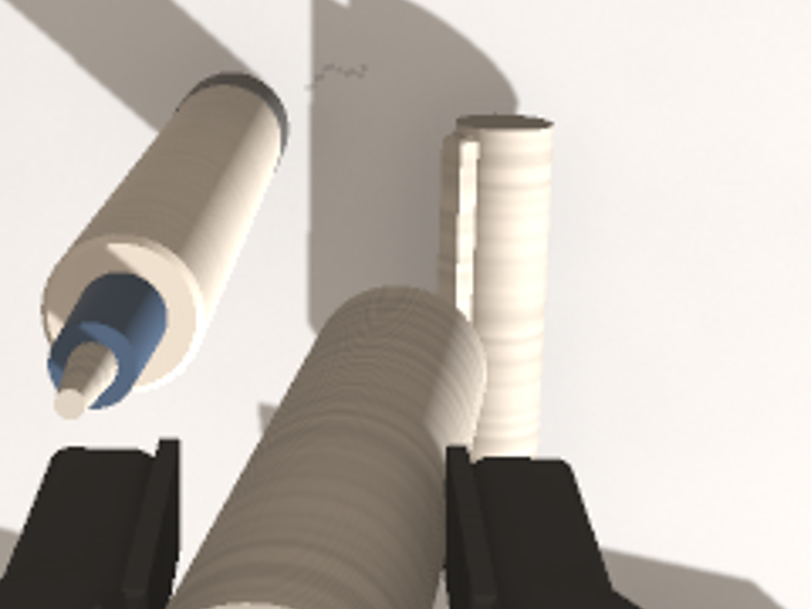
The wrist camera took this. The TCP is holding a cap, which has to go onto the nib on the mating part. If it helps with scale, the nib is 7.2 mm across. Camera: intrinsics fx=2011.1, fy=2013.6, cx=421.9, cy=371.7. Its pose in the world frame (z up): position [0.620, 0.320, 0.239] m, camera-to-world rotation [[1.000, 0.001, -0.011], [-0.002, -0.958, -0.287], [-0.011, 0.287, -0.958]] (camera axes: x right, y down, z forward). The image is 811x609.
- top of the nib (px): [69, 404]
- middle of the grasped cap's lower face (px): [399, 369]
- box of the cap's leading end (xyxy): [312, 284, 486, 452]
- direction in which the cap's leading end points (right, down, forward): [0.10, -0.28, 0.95]
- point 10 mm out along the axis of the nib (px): [41, 452]
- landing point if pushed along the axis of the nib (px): [400, 353]
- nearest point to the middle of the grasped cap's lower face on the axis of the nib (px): [59, 421]
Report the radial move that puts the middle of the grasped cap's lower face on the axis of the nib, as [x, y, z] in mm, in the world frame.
[-22.4, -3.6, 0.0]
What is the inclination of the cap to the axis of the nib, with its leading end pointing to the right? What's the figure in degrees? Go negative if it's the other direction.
5
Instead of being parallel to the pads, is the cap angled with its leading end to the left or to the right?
right
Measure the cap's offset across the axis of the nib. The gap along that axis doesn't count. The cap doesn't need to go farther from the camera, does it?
Yes, it does.
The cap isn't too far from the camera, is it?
No, it isn't.
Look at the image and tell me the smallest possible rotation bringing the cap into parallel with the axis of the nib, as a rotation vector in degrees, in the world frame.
[0, 5, 0]
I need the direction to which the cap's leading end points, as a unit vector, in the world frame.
[0.09, 0.00, -1.00]
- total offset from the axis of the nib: 0.023 m
